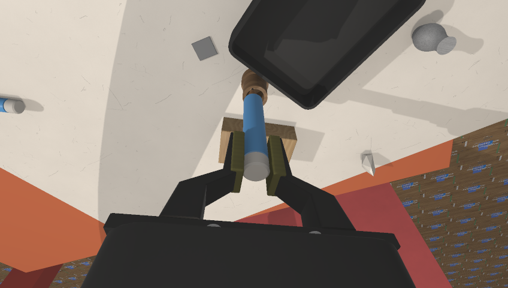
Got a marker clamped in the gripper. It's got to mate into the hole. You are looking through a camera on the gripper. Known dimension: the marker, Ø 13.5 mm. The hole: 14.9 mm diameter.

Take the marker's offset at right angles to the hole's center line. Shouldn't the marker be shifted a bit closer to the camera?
No
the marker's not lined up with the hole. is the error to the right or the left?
to the left
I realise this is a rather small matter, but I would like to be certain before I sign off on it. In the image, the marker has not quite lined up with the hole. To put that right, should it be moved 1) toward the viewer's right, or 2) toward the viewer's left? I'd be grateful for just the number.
1
